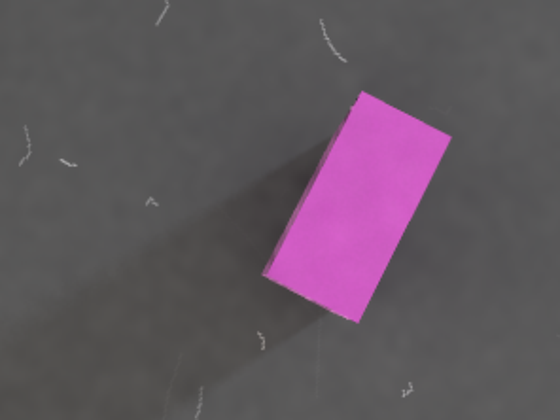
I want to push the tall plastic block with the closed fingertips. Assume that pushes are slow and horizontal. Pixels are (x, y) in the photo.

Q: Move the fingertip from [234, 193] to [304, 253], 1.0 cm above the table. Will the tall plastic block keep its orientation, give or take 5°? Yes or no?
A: No
